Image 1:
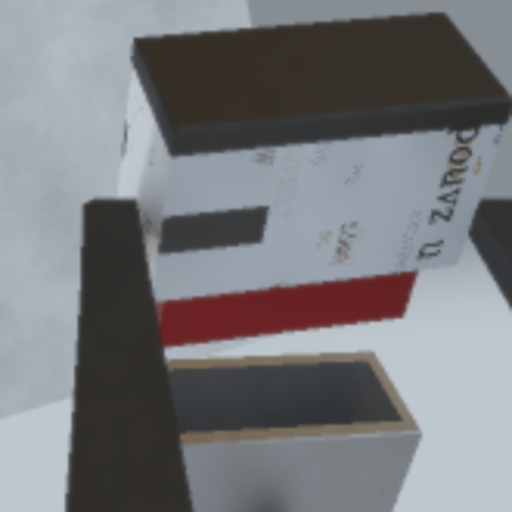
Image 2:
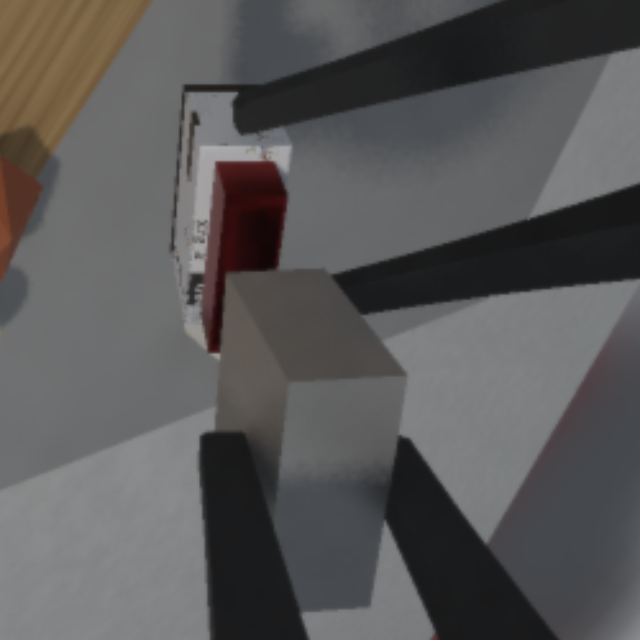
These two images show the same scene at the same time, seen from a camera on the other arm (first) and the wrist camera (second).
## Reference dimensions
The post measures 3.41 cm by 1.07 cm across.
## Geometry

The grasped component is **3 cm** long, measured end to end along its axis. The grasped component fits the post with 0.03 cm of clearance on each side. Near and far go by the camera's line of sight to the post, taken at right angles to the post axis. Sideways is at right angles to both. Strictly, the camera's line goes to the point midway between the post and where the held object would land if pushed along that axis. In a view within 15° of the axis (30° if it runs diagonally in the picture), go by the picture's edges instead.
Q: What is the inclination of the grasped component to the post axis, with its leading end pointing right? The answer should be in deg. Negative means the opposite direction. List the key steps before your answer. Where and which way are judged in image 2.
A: Leading end at [264, 376]
30 mm back along its center line: [331, 501]
If it were straight, that would be at [304, 522]
The difference has a component of 32.1 px right
At about 7.57 px/mm, that's 32.1 / 7.57 = 4.2 mm
Its tail end leans asin(4.2 / 30) = 8° that way, so its leading end points left
Final answer: -8
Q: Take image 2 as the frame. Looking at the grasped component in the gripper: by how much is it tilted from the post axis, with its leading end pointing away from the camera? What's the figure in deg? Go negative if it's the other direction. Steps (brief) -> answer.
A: If it were straight, the grasped component would be seen about 42° from end-on
It's seen about 38° from end-on
Its tail end leans 42 - 38 = 4° towards the camera, so its leading end points away from the camera
Final answer: +4
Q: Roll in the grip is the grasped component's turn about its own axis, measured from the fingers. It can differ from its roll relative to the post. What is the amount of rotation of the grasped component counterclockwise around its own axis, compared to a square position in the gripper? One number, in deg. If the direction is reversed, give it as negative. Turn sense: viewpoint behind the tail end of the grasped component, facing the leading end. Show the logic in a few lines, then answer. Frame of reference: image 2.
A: Across its leading end, its midline runs from [217, 378] to [311, 373]
Square in the fingers, that would run from [217, 378] to [311, 373]
So it's rolled about 0°
Final answer: 0
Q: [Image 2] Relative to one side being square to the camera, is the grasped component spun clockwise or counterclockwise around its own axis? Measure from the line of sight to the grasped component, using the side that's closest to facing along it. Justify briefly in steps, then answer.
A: Across its leading end, its midline runs from [217, 378] to [311, 373]
Square to the camera, that would run from [221, 397] to [308, 354]
So it's rolled about 28° clockwise
Final answer: clockwise
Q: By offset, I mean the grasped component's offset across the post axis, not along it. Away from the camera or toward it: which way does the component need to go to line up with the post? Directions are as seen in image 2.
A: toward
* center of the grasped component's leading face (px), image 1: [276, 395]
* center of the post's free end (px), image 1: [267, 300]
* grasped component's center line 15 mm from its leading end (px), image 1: [253, 469]
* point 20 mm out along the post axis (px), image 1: [246, 395]
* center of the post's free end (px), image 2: [246, 278]
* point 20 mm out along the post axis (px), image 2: [266, 349]
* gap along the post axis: 21.0 mm
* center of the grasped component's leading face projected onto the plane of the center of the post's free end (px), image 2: [243, 299]
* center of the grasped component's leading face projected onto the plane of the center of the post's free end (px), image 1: [300, 296]
